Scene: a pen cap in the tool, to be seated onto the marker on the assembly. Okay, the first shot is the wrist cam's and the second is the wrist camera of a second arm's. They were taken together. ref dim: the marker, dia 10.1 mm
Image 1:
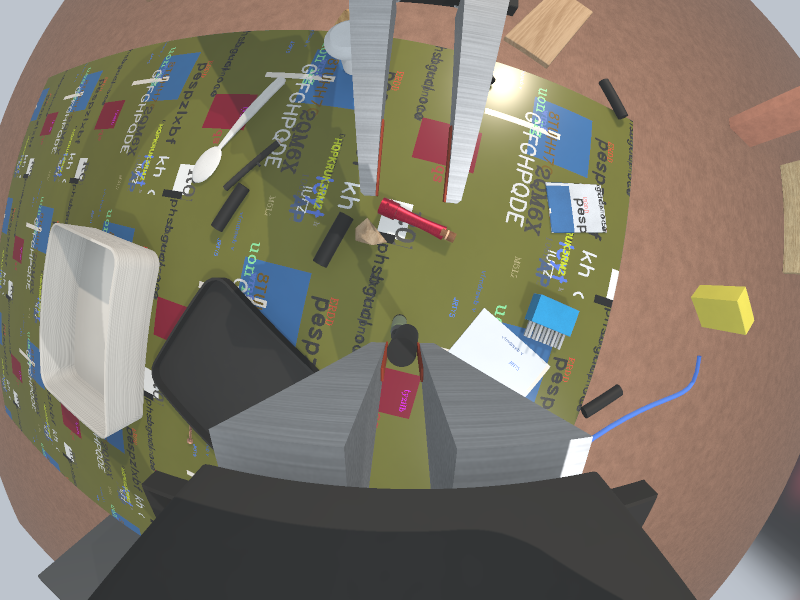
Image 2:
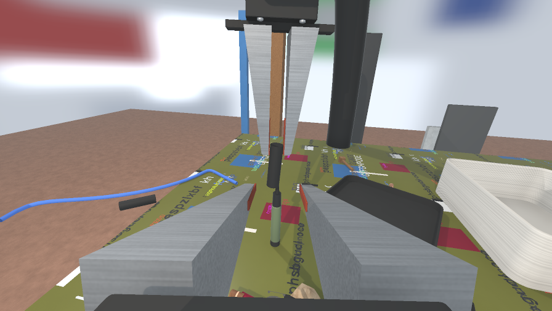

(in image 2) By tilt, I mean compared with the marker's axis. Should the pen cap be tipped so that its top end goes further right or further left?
left

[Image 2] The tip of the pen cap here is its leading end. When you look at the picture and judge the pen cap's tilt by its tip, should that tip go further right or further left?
The tip should go further right.

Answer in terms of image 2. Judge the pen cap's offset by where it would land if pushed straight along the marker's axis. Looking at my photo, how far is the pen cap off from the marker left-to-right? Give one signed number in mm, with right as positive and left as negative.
-5.1 mm

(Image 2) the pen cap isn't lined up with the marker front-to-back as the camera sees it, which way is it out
forward, toward the camera

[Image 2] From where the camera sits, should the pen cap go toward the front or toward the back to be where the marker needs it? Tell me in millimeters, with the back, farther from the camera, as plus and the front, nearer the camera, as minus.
+2.6 mm
